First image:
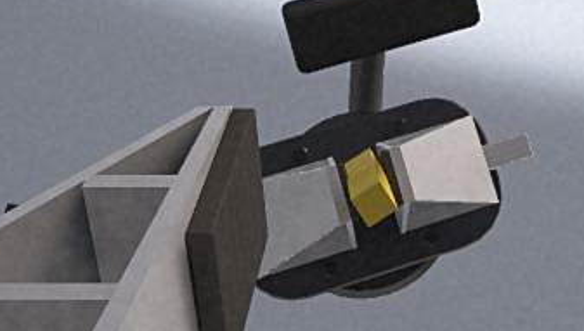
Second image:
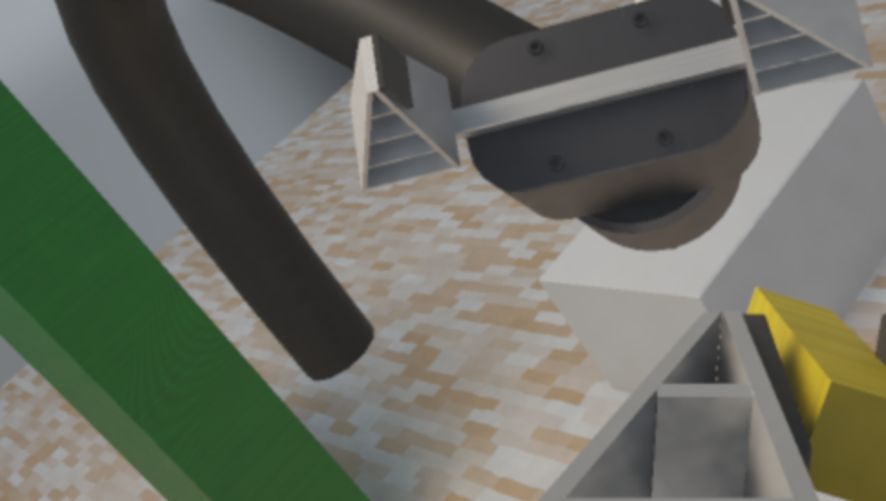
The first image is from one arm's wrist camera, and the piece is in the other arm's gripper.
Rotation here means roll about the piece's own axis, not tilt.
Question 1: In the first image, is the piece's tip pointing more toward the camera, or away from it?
toward
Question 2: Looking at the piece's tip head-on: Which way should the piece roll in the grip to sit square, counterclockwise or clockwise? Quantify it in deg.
clockwise, 17°
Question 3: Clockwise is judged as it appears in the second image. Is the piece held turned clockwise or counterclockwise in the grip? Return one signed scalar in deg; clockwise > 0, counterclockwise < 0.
+17
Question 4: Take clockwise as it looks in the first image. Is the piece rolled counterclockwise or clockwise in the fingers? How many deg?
counterclockwise, 17°
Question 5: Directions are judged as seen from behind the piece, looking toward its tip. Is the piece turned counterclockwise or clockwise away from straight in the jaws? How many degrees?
clockwise, 17°
